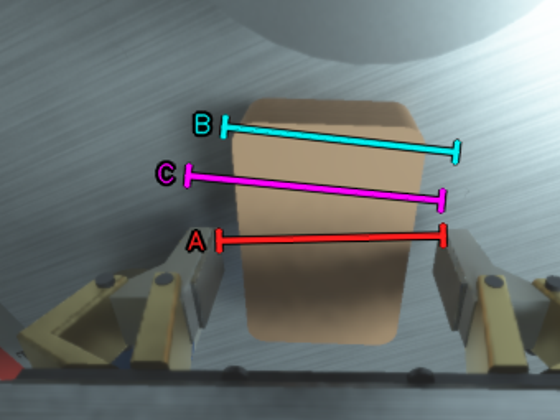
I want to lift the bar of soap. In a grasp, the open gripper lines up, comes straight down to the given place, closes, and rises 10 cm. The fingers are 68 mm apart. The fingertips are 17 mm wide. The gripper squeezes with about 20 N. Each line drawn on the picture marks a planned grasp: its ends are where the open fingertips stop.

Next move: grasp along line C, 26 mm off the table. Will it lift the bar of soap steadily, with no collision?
No.
